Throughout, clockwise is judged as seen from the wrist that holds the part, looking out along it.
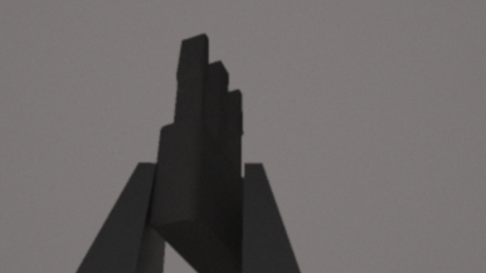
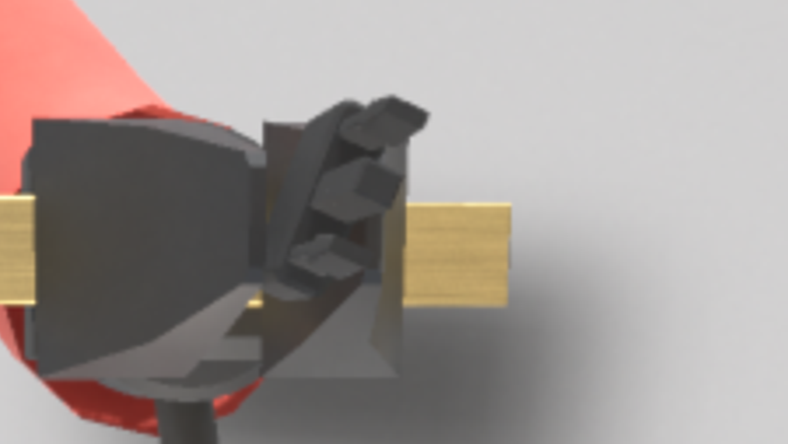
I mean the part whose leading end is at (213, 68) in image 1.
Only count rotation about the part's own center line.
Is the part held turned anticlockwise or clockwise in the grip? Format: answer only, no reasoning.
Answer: anticlockwise
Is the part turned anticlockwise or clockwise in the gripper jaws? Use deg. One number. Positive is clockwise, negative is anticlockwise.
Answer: -22
